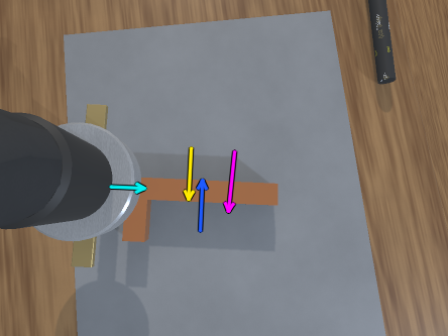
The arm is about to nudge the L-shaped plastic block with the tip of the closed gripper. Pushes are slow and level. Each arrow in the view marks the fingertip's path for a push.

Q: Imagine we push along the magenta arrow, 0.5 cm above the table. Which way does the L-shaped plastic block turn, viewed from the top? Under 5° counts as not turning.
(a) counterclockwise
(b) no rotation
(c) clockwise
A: c
